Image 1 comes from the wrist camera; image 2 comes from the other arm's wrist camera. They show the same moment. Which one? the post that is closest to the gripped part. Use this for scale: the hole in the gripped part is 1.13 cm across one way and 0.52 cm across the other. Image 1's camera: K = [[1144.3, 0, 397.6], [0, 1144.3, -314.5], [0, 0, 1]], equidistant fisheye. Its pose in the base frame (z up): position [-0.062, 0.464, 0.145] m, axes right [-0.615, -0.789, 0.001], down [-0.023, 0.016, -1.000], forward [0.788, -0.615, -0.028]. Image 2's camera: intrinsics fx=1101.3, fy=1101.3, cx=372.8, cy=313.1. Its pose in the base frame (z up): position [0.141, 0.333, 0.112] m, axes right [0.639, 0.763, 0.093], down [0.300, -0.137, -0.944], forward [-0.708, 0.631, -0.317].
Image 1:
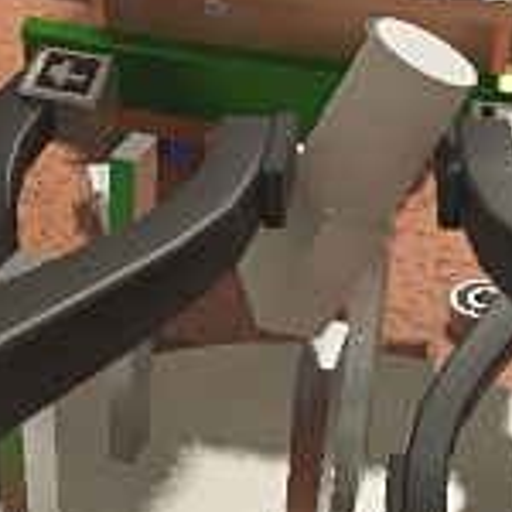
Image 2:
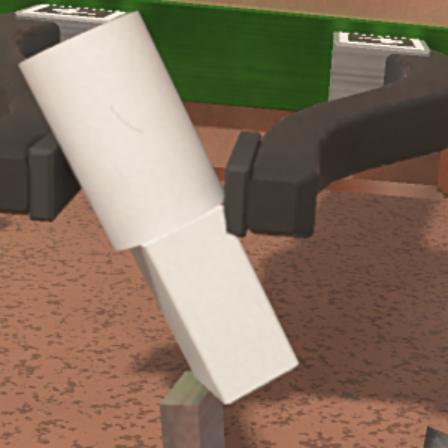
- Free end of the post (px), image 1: (323, 343)
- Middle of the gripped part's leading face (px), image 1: (274, 297)
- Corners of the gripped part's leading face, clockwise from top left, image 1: (230, 252), (290, 267), (320, 342), (256, 329)
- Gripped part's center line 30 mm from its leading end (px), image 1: (388, 115)
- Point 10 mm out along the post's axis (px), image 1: (330, 278)
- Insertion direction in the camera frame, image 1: [-0.10, 0.99, 0.04]
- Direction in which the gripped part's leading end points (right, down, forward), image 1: [-0.48, 0.88, 0.04]
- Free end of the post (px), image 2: (191, 387)
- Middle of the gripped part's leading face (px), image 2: (246, 372)
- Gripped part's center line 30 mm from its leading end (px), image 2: (121, 123)
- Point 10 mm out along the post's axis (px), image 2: (186, 304)
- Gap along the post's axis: 3.4 mm
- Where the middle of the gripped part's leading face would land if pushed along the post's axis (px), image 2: (247, 401)
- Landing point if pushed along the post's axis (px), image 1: (272, 318)
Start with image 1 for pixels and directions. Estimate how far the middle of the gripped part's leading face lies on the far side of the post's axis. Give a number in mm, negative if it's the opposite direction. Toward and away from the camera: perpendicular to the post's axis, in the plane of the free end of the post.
+4.6
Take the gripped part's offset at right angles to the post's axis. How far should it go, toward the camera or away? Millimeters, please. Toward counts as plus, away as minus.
+4.6 mm
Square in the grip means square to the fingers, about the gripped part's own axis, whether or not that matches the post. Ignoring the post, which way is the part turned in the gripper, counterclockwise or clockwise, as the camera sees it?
It's turned counterclockwise in the gripper.
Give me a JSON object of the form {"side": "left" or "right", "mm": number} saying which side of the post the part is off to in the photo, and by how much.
{"side": "left", "mm": 6.6}
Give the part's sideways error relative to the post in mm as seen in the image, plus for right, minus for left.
-6.6 mm
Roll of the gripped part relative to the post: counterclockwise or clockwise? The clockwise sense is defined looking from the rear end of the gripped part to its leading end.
Counterclockwise
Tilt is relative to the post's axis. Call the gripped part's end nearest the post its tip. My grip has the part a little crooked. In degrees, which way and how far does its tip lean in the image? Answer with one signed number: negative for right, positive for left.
23°
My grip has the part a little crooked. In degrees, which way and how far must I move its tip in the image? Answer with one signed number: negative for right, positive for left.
-23°
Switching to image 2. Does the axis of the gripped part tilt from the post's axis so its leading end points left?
No
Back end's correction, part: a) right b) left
a
